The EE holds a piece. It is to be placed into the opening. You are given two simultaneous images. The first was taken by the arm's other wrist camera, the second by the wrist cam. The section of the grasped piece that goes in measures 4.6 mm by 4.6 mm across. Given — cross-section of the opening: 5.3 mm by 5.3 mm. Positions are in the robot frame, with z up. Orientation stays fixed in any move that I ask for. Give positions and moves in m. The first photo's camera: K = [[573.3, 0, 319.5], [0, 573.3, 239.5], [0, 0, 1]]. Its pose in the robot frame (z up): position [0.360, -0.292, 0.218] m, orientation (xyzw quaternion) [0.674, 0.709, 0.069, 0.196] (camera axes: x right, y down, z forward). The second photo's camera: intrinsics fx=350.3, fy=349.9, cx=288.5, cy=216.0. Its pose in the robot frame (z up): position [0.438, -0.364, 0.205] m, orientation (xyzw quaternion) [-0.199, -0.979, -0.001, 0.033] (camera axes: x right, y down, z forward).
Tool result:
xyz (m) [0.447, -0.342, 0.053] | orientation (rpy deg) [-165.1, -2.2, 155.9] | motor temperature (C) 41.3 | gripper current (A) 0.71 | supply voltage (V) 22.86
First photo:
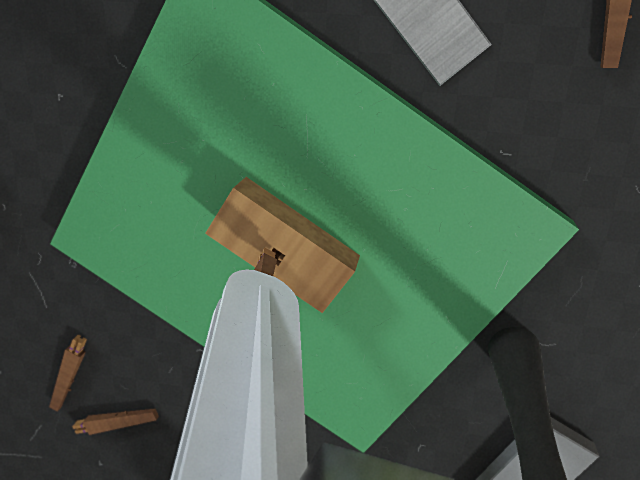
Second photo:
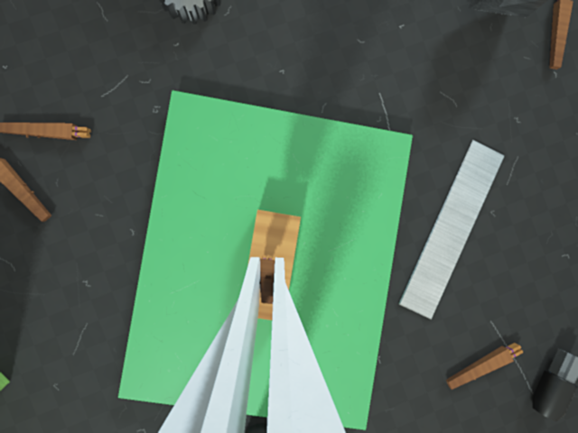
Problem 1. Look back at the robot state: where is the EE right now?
[0.447, -0.342, 0.053]
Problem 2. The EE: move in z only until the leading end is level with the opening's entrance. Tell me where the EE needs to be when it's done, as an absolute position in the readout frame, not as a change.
[0.447, -0.342, 0.051]
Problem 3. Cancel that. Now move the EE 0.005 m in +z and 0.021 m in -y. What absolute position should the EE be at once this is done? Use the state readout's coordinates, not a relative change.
[0.447, -0.363, 0.058]
